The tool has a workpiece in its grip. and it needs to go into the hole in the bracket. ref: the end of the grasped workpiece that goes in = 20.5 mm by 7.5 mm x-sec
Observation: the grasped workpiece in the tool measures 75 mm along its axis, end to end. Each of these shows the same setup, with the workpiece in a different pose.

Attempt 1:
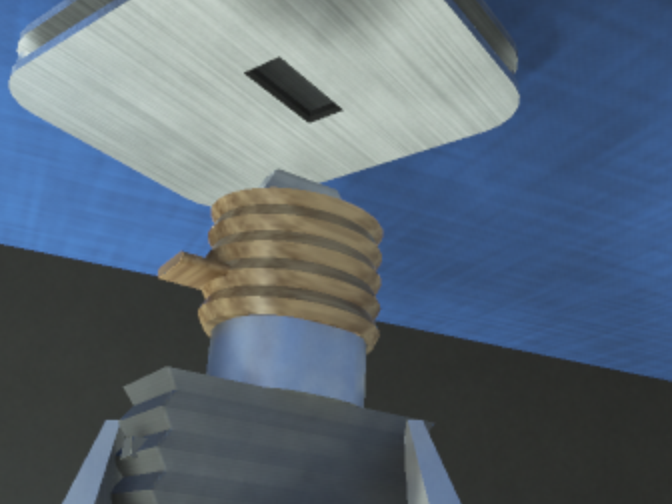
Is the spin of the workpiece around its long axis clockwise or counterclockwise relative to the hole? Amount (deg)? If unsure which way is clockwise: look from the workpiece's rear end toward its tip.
counterclockwise, 20.4°

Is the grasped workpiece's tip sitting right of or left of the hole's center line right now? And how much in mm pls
right, 3 mm

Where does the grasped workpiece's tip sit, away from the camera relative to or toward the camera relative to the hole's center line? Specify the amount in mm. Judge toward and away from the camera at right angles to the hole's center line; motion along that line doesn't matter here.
toward, 1 mm

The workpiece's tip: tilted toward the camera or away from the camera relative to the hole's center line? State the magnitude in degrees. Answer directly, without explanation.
away, 0.3°

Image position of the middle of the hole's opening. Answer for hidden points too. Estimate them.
[295, 92]

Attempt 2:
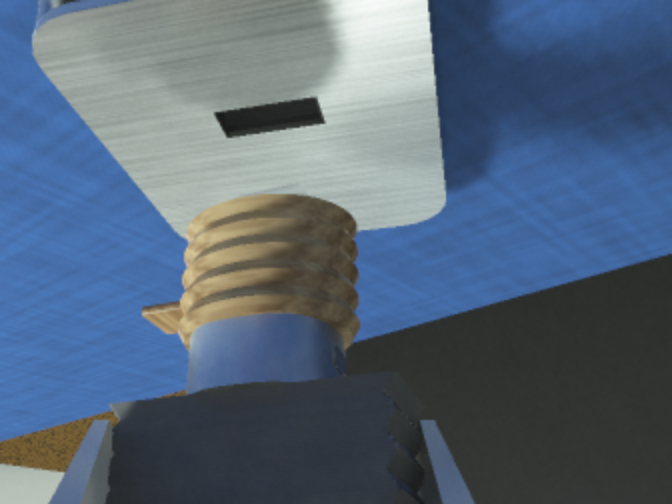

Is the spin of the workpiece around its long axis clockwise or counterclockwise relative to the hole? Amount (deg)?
counterclockwise, 8.5°

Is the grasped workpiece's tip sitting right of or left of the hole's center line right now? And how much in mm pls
0 mm

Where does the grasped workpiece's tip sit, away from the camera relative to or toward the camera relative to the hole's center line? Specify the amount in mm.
away, 2 mm

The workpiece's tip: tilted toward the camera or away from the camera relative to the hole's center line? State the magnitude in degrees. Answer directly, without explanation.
away, 3.4°

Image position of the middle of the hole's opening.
[270, 118]

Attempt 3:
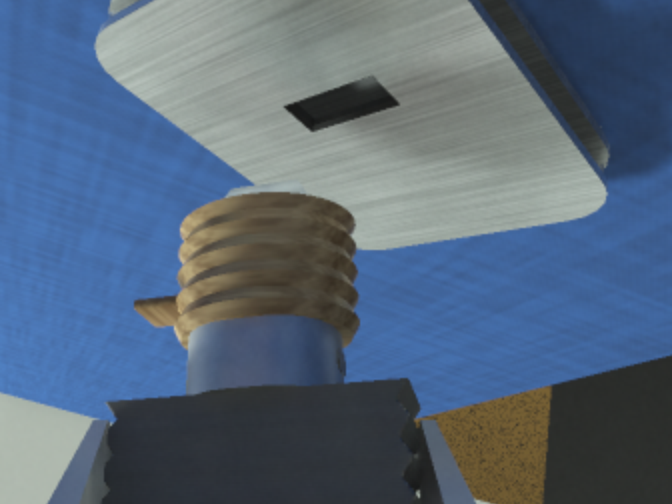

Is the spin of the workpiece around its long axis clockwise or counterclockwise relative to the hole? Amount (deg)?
clockwise, 25.4°

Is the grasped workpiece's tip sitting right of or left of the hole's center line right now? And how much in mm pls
left, 11 mm

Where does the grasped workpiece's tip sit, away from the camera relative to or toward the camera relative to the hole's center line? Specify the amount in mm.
away, 12 mm

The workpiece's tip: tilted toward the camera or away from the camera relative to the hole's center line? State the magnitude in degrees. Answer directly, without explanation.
away, 3.4°

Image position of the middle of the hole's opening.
[339, 105]

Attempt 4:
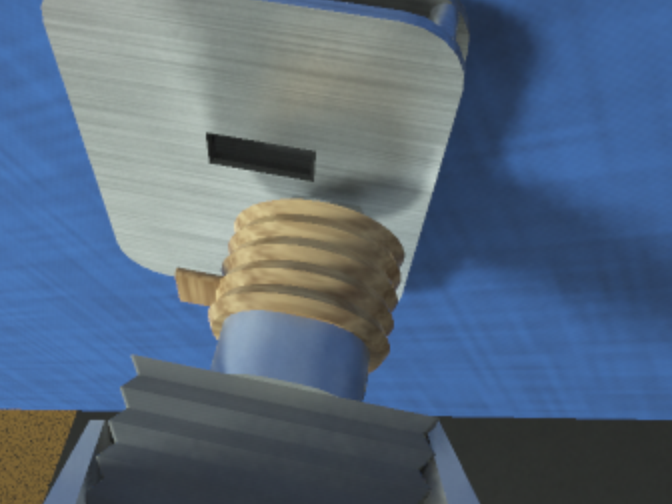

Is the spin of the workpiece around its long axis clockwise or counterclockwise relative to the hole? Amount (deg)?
clockwise, 0.4°

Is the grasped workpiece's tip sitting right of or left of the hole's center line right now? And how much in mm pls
right, 16 mm

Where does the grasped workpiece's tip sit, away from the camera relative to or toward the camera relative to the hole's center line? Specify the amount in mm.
away, 8 mm

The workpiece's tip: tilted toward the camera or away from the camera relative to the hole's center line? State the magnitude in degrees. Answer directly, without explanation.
0.0°

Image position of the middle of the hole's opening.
[260, 157]

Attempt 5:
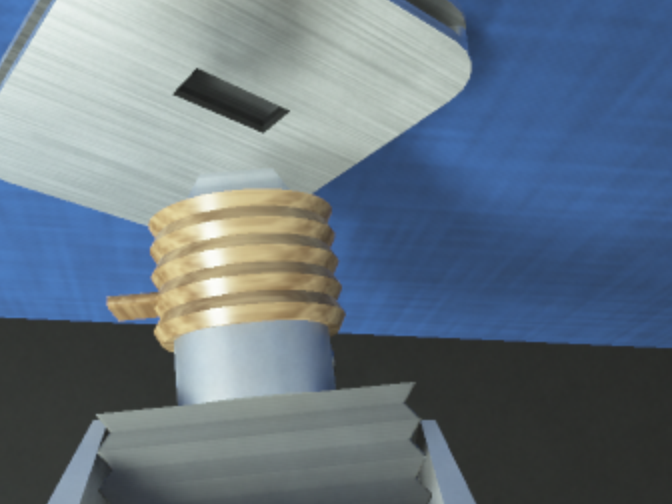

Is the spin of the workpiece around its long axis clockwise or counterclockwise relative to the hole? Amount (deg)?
counterclockwise, 36.3°

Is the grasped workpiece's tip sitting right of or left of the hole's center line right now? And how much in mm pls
right, 1 mm

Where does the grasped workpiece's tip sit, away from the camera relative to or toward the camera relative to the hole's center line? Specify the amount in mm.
away, 2 mm

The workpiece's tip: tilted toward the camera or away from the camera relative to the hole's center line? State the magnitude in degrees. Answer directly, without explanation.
toward, 7.2°

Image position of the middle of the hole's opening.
[232, 102]

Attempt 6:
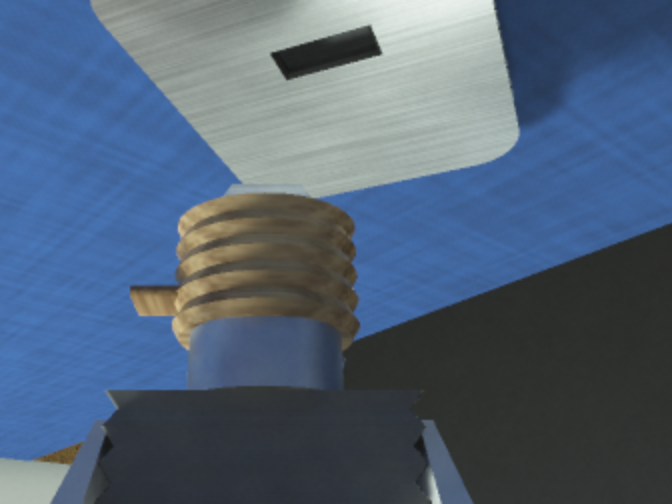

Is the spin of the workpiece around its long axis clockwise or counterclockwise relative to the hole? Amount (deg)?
clockwise, 22.4°

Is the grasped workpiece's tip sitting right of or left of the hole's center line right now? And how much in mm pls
left, 13 mm

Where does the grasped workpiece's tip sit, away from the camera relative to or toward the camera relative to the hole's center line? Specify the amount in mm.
away, 5 mm

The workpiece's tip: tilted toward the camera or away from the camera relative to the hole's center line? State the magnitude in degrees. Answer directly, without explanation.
away, 0.7°

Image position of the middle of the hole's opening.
[326, 53]
